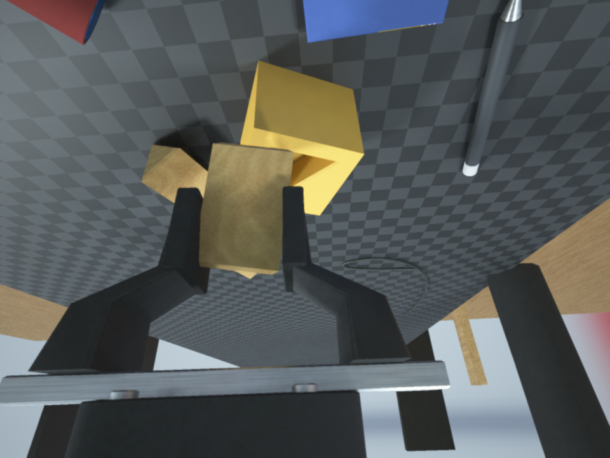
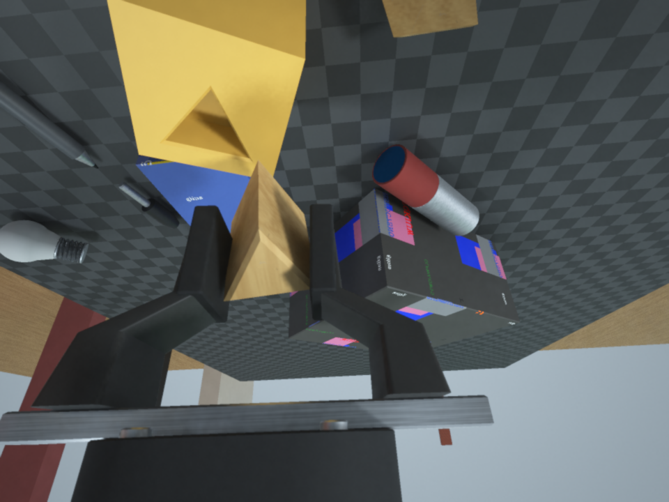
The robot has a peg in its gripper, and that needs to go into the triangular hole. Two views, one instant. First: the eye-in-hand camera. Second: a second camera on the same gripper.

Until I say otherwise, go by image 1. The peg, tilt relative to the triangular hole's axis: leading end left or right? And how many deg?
7 degrees right
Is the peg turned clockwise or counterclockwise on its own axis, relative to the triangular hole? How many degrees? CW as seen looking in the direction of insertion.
18 degrees counterclockwise
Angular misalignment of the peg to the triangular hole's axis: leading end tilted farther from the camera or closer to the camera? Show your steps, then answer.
If it were straight, the peg would be seen about 47° from end-on
It's seen about 68° from end-on
Its tail end leans 68 - 47 = 21° farther from the camera, so its leading end points closer to the camera
=> Closer
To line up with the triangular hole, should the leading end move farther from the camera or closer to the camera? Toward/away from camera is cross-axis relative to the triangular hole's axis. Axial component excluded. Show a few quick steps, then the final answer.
Image 1: leading end at (257, 154), triangular hole at (299, 168)
Image 2: leading end at (265, 198), triangular hole at (209, 133)
Let g be the gap along the axis, d the offset away from image 1's camera, and s the offset to the right in image 1
s ≈ -15.8 mm
In image 1 it looks -5.3 mm out along the axis: 0.76 g + 0.65 d + 0.05 s = -5.3
In image 2 it looks 14.8 mm out along the axis: 0.69 g - 0.67 d + 0.28 s = 14.8
Solving: g = 9.9 mm, d = -18.5 mm
=> Farther
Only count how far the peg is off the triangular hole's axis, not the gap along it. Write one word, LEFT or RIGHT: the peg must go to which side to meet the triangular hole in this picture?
RIGHT
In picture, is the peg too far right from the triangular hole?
No
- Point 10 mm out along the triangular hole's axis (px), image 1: (300, 188)
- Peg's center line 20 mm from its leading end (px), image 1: (248, 211)
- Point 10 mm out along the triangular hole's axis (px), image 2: (203, 157)
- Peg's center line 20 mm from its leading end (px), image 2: (266, 232)
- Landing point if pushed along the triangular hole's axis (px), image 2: (267, 176)
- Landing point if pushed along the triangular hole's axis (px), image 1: (258, 132)
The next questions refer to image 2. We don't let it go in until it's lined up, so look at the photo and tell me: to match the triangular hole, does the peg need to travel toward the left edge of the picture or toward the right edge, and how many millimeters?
Toward the left edge, 20.1 mm
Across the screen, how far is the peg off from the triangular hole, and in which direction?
20.1 mm to the right
